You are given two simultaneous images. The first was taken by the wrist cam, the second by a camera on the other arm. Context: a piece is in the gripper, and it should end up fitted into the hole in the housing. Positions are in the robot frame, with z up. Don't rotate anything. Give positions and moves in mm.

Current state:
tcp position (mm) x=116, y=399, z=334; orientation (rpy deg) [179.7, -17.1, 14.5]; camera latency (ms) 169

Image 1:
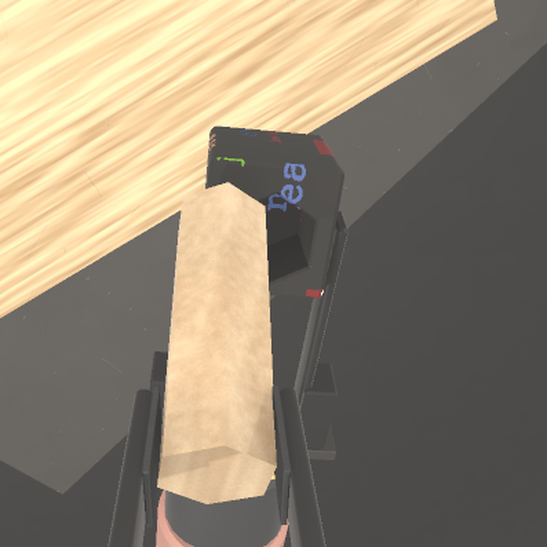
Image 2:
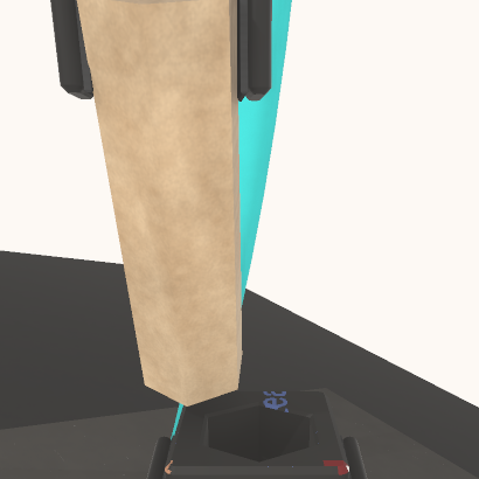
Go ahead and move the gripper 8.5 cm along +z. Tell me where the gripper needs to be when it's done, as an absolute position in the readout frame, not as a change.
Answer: x=116, y=399, z=419
